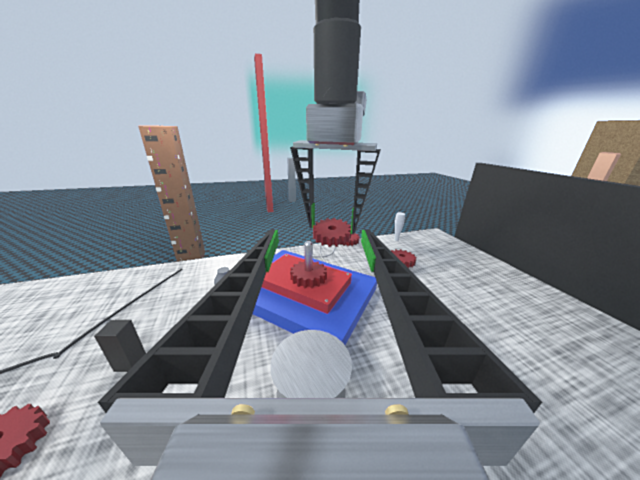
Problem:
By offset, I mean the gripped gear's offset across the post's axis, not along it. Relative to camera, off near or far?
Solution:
Far
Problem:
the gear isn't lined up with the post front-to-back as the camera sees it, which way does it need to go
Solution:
forward, toward the camera
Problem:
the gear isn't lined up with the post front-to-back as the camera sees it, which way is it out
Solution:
back, away from the camera
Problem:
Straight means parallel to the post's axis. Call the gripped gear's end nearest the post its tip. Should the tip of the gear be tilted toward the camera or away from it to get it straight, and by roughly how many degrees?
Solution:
Toward the camera, 9°
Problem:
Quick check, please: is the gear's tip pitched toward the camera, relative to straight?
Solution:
No
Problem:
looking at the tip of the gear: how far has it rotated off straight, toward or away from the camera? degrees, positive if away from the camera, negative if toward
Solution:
+9°
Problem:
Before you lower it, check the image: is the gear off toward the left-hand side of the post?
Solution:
No
